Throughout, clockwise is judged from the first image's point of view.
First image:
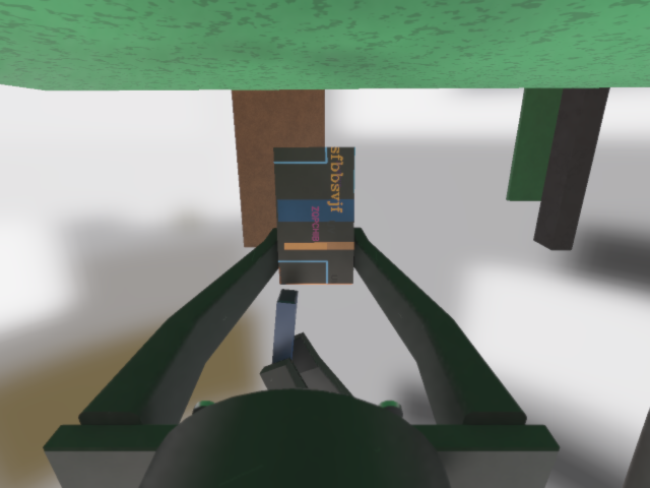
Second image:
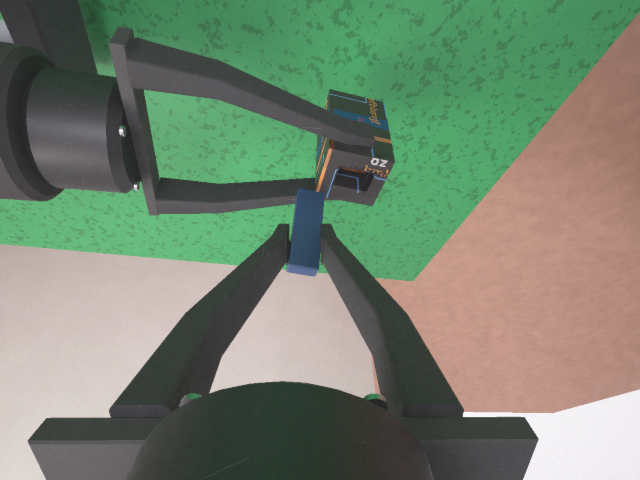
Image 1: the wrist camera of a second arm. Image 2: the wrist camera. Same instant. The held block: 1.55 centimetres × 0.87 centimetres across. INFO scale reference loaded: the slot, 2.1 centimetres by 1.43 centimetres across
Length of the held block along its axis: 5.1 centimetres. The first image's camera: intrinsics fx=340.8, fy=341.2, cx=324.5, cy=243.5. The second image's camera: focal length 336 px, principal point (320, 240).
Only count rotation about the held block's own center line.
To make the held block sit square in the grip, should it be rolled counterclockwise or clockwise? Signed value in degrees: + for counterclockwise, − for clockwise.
-13
